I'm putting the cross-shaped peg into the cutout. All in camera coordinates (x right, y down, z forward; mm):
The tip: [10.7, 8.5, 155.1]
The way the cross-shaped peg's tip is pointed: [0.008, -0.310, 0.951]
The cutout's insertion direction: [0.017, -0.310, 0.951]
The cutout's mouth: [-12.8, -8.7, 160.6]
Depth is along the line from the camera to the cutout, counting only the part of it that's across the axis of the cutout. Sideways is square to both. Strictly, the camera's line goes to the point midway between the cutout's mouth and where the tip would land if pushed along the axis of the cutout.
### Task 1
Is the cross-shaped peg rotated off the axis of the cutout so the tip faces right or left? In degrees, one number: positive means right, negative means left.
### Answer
-1
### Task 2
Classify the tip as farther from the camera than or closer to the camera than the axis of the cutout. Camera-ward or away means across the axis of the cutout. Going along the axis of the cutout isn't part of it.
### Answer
farther
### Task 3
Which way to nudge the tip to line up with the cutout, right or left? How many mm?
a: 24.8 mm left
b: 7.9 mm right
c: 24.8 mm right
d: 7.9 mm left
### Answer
a
